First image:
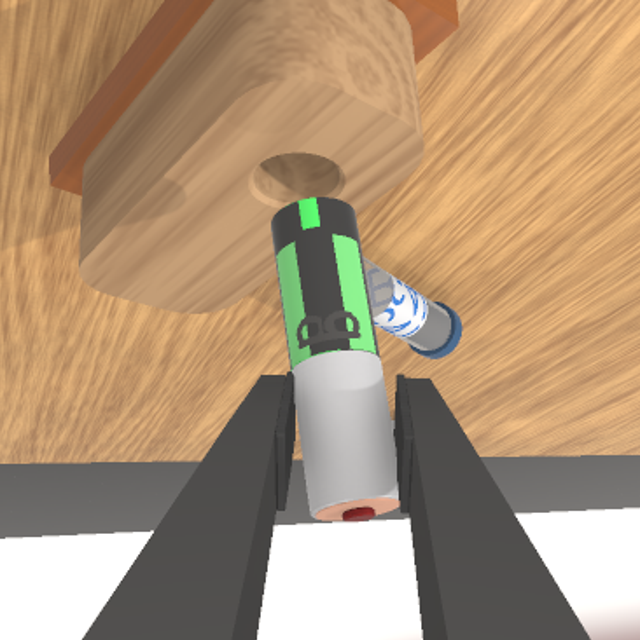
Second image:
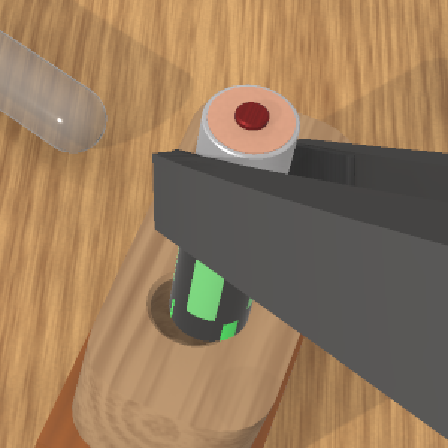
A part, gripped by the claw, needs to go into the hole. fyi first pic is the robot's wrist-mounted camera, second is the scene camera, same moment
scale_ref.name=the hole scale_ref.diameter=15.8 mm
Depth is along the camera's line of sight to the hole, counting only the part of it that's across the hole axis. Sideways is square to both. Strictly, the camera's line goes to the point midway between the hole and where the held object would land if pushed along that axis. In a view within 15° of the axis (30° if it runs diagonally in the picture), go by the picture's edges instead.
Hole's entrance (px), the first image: (296, 182)
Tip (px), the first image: (313, 219)
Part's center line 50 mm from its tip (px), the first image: (358, 510)
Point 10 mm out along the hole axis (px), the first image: (299, 230)
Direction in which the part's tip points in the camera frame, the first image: [-0.15, -0.94, 0.30]
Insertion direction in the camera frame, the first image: [-0.06, -0.94, 0.33]
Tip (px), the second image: (208, 308)
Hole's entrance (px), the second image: (192, 307)
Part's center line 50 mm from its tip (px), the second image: (251, 119)
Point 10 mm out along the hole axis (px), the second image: (203, 278)
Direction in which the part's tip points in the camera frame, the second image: [0.00, 0.52, 0.85]
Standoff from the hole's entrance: 13.1 mm
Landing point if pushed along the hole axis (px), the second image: (194, 347)
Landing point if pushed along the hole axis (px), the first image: (309, 153)
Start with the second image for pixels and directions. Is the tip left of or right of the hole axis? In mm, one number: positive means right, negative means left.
2.9
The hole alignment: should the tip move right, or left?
Left
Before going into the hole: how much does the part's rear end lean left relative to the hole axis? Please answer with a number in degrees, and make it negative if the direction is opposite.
5
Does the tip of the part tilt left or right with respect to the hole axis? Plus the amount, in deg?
Right, 5°
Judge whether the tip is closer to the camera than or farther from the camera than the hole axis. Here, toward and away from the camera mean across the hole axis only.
Closer
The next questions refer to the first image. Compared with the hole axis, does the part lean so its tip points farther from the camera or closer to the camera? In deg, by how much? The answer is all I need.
Closer, 2°
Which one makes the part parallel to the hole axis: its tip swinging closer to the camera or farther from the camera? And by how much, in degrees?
Farther, 2°
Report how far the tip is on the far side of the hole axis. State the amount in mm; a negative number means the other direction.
-8.4
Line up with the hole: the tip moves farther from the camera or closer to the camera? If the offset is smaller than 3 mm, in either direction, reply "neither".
Farther
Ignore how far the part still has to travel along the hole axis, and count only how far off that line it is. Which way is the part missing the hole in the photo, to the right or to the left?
It's missing it to the right.
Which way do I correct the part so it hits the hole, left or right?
left
